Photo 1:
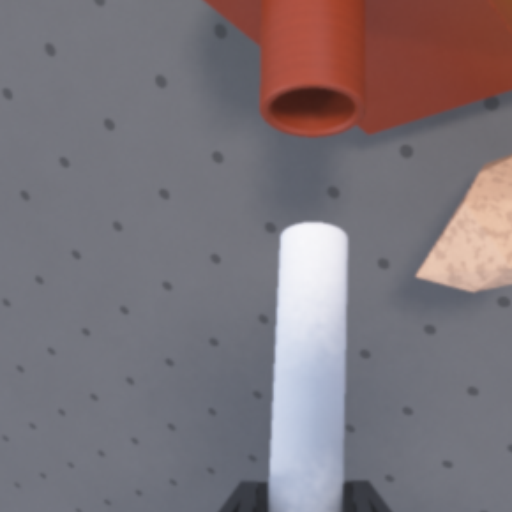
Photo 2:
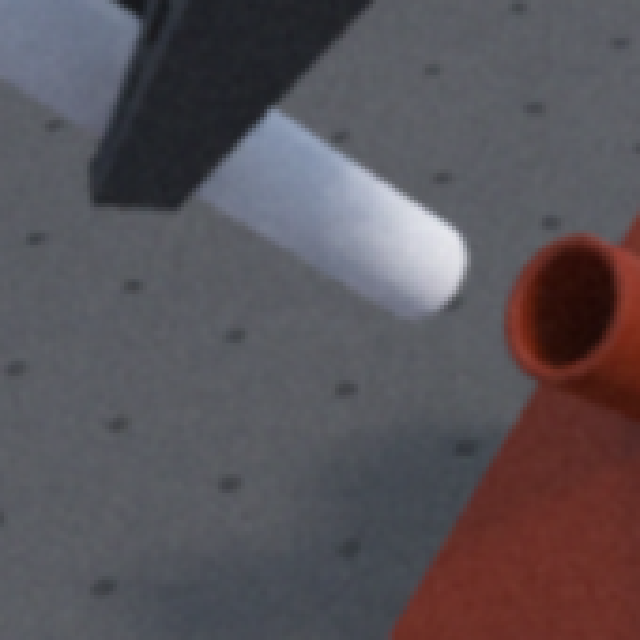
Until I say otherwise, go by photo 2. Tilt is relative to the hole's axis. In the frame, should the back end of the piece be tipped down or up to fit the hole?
down

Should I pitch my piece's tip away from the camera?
No.

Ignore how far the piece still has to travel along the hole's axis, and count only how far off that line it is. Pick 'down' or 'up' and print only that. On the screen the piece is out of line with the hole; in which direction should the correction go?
up

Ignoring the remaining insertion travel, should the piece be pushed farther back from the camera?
No.

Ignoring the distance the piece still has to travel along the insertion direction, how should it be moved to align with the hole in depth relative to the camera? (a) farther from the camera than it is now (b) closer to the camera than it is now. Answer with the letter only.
b

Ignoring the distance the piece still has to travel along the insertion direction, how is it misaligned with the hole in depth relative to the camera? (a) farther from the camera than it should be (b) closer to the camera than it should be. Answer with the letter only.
a
